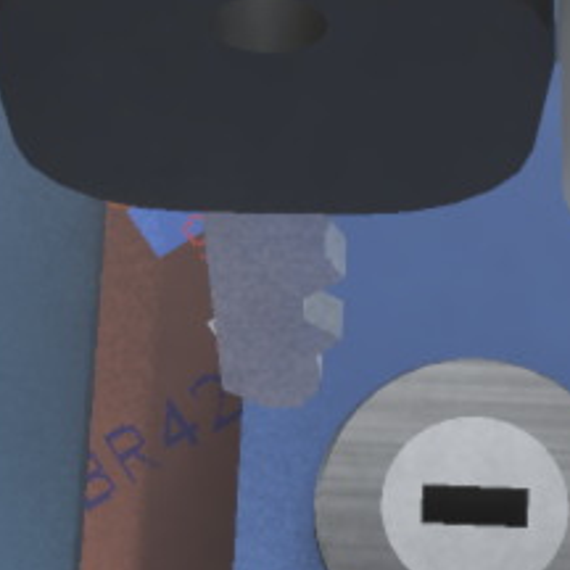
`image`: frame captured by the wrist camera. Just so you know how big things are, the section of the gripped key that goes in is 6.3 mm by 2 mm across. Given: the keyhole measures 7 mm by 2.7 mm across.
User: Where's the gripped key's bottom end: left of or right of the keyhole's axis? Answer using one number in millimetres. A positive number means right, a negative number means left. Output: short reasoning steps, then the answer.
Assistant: Lower end at (282, 390), keyhole at (474, 506)
Gap along the axis ≈ 23.3 mm
Pushed straight in, it lands at (285, 502)
Its miss has a component of 187.5 px left
Scale that way ≈ 15.23 px/mm
Offset = 187.5 / 15.23 = 12.3 mm
So: -12.3
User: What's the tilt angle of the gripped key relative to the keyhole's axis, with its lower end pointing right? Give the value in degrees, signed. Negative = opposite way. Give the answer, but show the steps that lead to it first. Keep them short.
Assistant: Lower end at (282, 390)
30 mm back along its center line: (275, 156)
If it were straight, that would be at (275, 156)
The difference has a component of 0.0 px left
At about 24.49 px/mm, that's 0.0 / 24.49 = 0.0 mm
Its back end leans asin(0.0 / 30) = 0° that way
So: 0
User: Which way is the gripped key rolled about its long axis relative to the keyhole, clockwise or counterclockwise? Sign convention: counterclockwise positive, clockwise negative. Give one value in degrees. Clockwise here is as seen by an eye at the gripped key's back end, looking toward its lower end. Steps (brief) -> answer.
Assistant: Across its lower end, its midline runs from (265, 390) to (299, 390)
Matched to the keyhole, that would run from (265, 389) to (299, 391)
So it's rolled about 1° counterclockwise
So: 1
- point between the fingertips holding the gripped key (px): (270, 31)
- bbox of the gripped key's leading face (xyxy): [264, 373, 299, 407]
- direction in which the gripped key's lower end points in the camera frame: [0.02, 0.25, 0.97]
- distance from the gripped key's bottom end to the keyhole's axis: 12.4 mm
